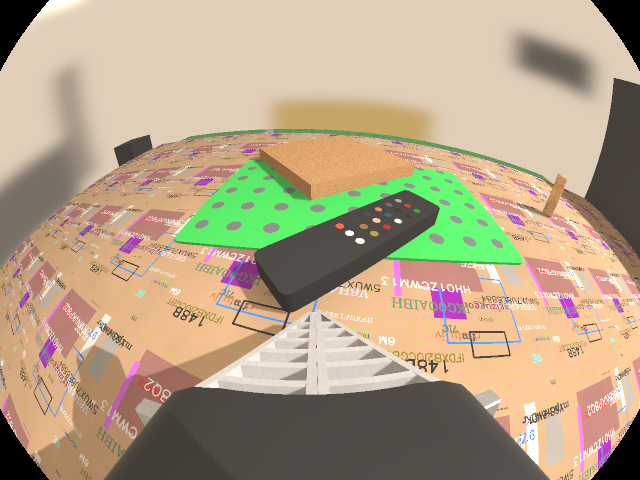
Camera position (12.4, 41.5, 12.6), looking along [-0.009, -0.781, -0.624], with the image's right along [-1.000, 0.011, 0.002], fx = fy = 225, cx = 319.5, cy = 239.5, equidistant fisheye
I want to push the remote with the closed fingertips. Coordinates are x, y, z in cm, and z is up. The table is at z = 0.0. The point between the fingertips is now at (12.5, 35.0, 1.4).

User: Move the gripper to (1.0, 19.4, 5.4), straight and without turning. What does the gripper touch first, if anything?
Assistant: Nothing

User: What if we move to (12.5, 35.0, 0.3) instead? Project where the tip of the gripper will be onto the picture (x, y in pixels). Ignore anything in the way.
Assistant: (316, 332)

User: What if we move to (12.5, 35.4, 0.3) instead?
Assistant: (316, 339)

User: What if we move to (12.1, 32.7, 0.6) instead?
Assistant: (322, 299)

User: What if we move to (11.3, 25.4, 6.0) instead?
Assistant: (331, 175)

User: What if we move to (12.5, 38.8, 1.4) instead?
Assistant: (315, 389)
